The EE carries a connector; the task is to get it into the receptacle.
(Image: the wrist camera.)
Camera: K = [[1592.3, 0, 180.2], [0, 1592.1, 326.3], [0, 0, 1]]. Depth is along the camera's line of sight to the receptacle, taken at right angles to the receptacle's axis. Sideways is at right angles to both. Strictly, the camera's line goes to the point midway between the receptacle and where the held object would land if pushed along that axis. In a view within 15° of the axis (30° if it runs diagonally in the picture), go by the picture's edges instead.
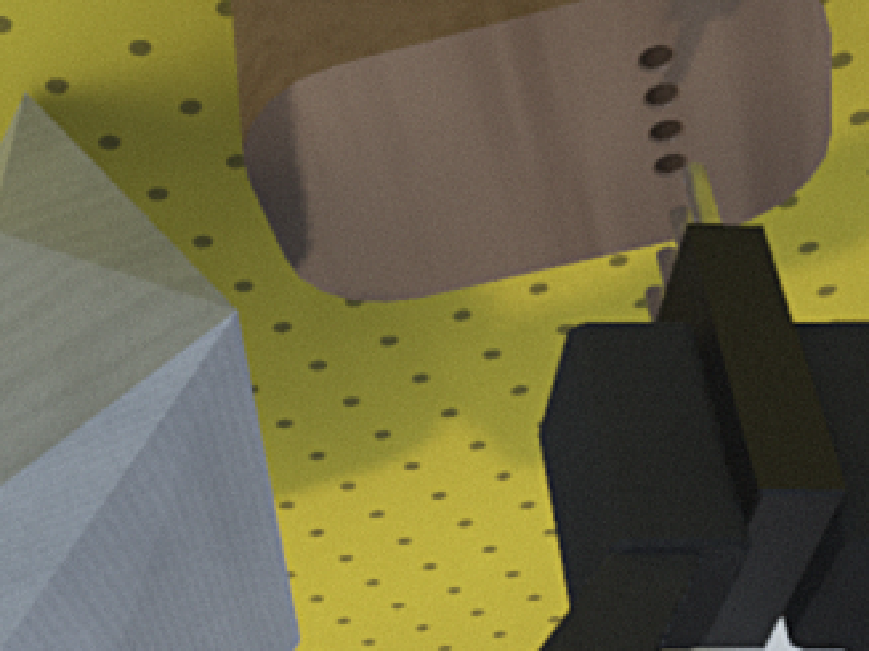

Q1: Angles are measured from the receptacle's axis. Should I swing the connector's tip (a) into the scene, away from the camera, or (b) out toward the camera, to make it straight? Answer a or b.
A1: b
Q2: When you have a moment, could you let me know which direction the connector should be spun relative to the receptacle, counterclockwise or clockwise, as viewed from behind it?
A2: Counterclockwise
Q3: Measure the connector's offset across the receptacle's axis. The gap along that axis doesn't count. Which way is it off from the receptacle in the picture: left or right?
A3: Left
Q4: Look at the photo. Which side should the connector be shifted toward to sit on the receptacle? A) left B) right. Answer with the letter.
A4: B
